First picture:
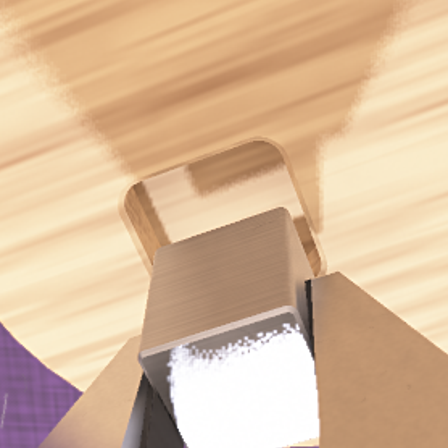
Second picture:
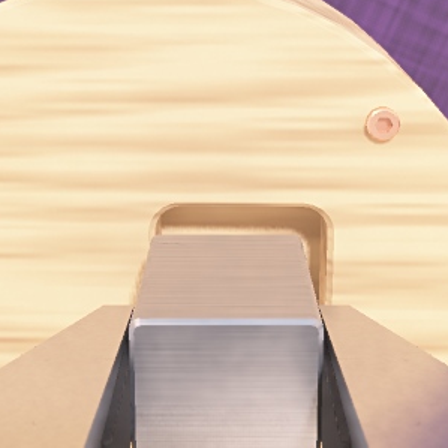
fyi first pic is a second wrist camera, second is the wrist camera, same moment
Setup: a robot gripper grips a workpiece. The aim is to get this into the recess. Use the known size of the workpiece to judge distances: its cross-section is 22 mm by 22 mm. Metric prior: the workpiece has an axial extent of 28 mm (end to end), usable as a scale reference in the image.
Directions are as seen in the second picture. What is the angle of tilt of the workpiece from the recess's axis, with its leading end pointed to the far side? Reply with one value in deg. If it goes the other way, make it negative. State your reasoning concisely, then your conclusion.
If it were straight, the workpiece would be seen about 28° from end-on
It's seen about 25° from end-on
Its back end leans 28 - 25 = 3° to the near side, so its leading end points to the far side
Answer: +3

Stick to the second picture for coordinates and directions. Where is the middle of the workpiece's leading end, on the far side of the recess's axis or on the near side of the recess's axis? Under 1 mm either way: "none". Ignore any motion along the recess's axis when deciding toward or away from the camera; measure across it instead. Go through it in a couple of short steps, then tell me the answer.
The second picture: leading end at [226, 303], recess at [241, 289]
The first picture: leading end at [243, 283], recess at [224, 237]
Let g be the gap along the axis, d the offset away from the second picture's camera, and s the offset to the right in the second picture
s ≈ -2.3 mm
In the second picture it looks 2.1 mm out along the axis: 0.45 g + 0.89 d + 0.02 s = 2.1
In the first picture it looks 7.1 mm out along the axis: 0.44 g - 0.82 d + 0.37 s = 7.1
Solving: g = 11.6 mm, d = -3.5 mm
Answer: Near side
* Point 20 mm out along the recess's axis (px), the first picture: [221, 296]
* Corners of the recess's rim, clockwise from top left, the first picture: [114, 192], [273, 135], [328, 279], [180, 327]
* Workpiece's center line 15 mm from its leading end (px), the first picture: [243, 338]
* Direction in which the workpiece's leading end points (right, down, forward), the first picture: [0.00, -0.56, 0.83]
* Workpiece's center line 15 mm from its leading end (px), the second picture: [226, 353]
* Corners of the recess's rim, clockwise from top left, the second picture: [154, 208], [328, 209], [324, 366], [157, 365]
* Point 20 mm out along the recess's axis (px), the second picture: [241, 355]
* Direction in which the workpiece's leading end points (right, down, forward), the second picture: [0.00, -0.18, 0.98]
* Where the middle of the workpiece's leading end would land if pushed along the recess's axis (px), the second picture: [227, 269]
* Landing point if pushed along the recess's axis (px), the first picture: [244, 250]

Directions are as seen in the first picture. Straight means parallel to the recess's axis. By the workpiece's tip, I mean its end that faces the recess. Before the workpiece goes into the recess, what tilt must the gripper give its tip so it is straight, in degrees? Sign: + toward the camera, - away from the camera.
-3°

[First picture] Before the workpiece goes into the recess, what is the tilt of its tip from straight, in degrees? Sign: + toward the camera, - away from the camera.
+3°
